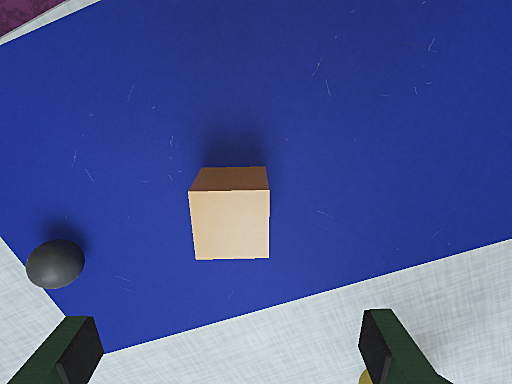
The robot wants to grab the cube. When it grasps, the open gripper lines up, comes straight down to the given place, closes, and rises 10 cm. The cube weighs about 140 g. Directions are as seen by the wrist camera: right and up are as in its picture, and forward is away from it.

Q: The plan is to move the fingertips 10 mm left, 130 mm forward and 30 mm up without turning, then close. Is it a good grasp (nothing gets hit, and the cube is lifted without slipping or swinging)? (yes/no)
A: yes
